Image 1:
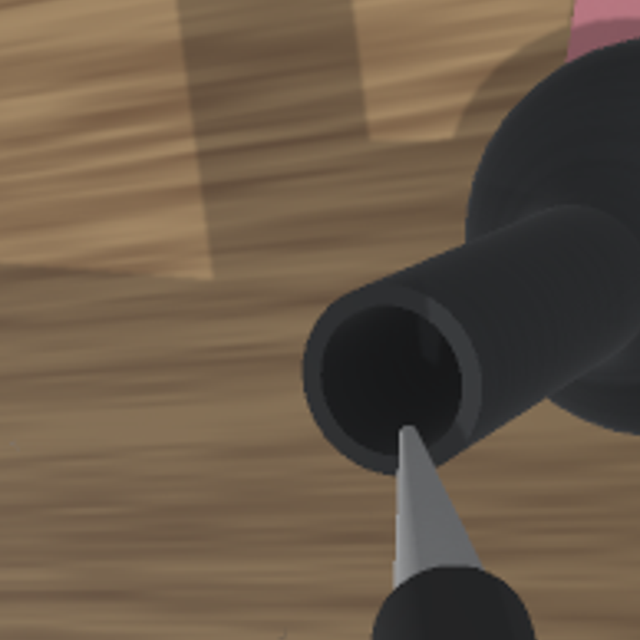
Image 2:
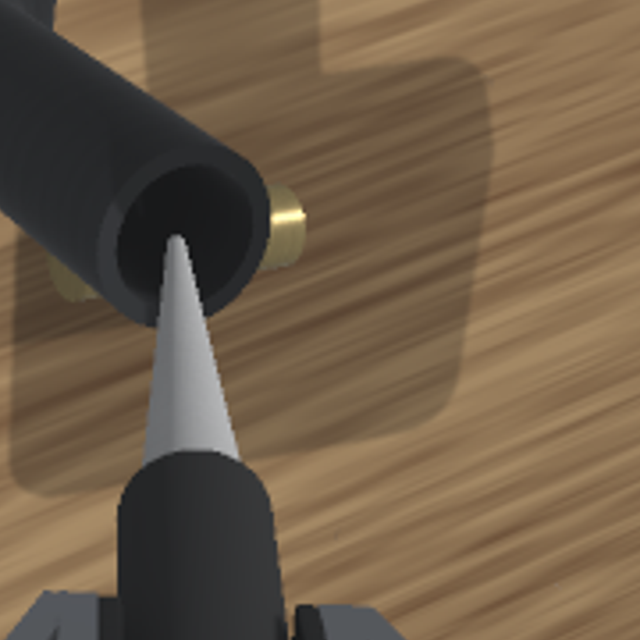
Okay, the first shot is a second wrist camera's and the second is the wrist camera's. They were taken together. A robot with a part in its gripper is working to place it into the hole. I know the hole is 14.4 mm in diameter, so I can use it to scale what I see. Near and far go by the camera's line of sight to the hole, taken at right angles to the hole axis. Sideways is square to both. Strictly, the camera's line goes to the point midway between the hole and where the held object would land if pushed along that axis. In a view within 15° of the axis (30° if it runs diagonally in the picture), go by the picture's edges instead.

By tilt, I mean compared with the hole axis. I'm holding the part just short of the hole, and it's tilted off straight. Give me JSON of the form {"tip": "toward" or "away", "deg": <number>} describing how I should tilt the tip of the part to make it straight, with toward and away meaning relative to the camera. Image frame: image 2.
{"tip": "toward", "deg": 22}
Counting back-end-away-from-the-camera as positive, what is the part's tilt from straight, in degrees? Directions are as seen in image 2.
-22 degrees
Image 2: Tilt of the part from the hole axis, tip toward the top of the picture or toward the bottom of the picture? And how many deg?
Up, 16°
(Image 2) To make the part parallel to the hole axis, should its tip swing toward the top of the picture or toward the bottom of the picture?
Down
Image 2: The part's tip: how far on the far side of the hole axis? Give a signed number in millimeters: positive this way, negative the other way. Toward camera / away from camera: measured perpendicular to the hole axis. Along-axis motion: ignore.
-6
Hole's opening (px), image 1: (390, 381)
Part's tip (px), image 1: (408, 434)
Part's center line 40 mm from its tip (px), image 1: (439, 582)
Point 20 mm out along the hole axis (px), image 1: (295, 430)
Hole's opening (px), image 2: (185, 238)
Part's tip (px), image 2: (176, 244)
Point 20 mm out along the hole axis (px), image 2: (294, 320)
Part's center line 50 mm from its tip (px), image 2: (193, 505)
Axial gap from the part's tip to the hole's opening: 7 mm
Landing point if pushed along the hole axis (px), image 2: (139, 216)
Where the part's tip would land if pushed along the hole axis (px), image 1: (438, 416)
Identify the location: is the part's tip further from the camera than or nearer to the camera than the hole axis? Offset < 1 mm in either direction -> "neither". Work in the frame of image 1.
Nearer
